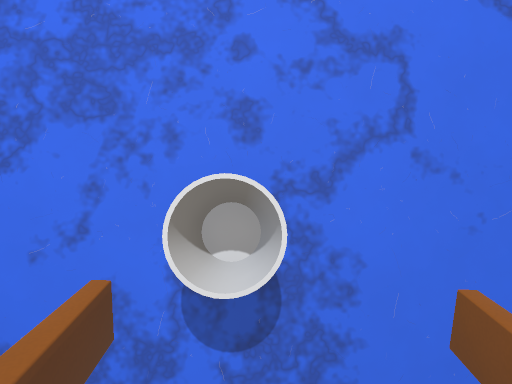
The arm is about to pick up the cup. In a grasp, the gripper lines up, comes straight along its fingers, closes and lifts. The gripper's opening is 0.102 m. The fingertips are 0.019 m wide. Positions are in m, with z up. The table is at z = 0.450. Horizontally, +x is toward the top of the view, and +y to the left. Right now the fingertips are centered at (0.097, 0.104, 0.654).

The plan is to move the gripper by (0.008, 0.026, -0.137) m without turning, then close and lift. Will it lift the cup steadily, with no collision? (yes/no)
yes

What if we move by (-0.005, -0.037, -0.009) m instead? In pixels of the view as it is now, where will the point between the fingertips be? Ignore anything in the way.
(393, 322)

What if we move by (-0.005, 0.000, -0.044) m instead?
(274, 298)
